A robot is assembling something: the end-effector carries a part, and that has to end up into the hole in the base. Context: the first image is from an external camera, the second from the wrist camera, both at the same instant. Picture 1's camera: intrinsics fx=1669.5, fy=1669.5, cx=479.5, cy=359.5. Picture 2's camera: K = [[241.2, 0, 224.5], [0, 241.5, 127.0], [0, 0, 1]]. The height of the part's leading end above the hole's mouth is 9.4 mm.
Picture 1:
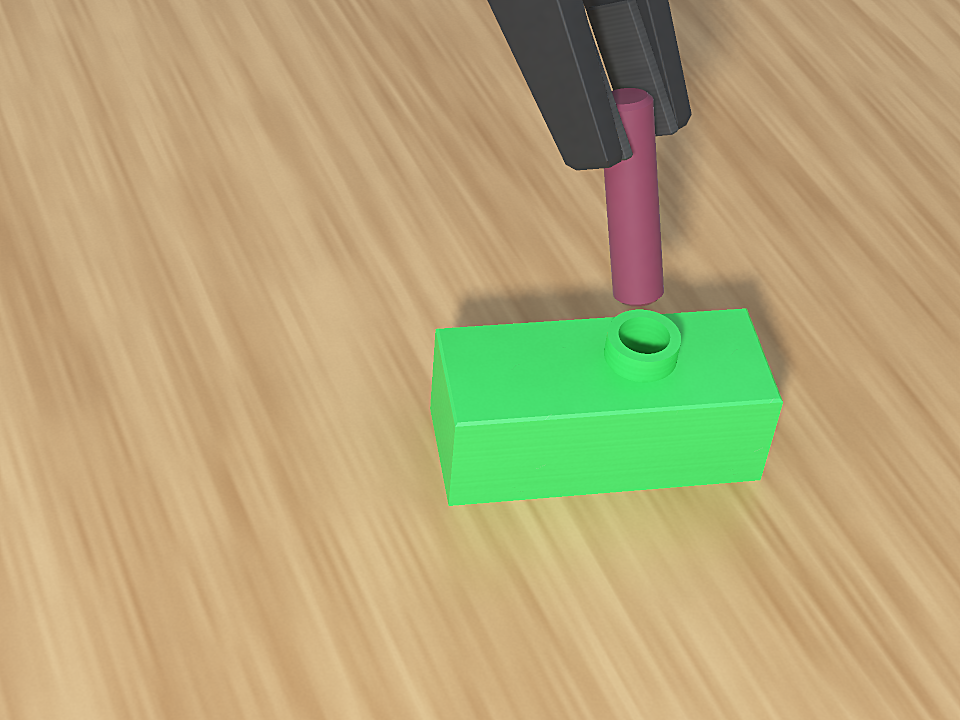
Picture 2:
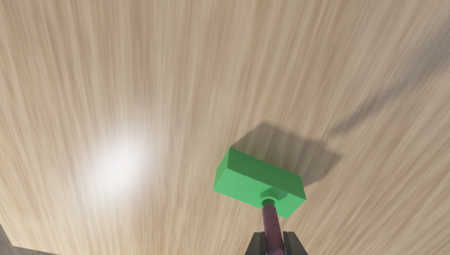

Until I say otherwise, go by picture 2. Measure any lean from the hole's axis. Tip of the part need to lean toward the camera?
Yes

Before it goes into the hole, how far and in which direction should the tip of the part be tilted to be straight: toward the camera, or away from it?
18° toward the camera

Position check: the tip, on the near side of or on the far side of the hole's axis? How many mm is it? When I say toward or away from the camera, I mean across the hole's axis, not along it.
3.6 mm to the near side

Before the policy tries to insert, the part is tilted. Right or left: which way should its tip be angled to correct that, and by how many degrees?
Right, 3 degrees

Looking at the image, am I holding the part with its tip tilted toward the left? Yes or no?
Yes
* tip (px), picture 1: (638, 296)
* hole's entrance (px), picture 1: (644, 335)
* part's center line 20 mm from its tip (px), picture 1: (633, 215)
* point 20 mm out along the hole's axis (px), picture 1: (657, 270)
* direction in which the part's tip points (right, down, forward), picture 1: [0.10, 0.86, 0.50]
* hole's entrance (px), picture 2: (268, 203)
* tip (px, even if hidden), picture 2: (269, 209)
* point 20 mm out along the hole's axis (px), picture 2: (270, 224)
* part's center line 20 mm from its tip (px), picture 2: (271, 225)
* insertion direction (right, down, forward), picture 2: [0.09, -0.53, 0.84]
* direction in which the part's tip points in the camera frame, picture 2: [0.08, -0.24, 0.97]
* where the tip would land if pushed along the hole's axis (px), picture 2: (268, 200)
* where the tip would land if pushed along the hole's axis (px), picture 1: (633, 326)

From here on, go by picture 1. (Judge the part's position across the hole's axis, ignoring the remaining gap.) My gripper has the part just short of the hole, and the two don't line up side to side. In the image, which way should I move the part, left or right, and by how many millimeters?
Right, 2.9 mm

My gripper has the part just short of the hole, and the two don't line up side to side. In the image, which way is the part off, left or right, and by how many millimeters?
Left, 2.9 mm
